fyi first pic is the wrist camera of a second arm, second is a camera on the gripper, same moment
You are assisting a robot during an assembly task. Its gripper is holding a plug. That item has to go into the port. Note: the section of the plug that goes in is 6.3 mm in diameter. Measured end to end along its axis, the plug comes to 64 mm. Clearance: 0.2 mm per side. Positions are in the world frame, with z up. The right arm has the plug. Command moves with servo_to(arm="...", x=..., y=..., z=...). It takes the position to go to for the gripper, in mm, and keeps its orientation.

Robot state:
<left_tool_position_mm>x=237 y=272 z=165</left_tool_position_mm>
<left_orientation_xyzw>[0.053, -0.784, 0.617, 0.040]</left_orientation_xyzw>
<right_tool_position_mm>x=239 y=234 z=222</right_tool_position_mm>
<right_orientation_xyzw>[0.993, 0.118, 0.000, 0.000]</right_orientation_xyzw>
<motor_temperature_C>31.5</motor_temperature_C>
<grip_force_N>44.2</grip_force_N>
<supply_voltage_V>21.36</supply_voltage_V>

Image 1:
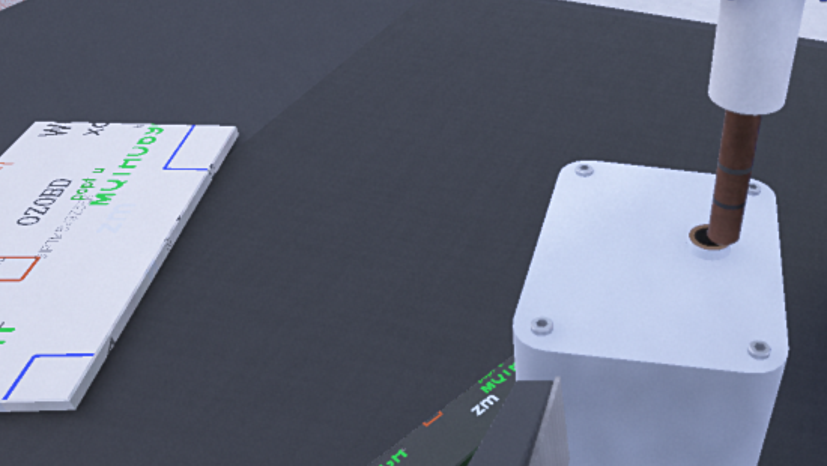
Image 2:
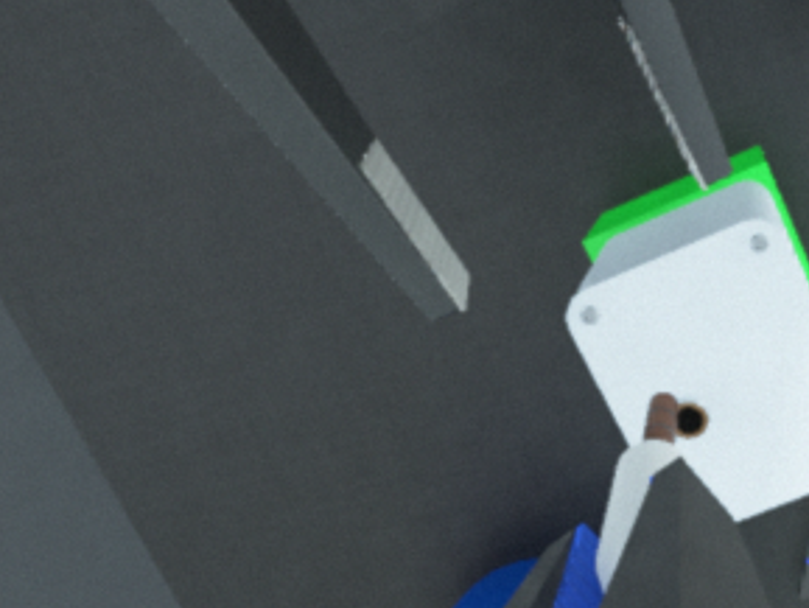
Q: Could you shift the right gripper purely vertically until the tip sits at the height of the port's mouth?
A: servo_to(arm="right", x=239, y=234, z=216)
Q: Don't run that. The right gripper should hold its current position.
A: servo_to(arm="right", x=239, y=234, z=222)
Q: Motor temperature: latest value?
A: 31.5 C
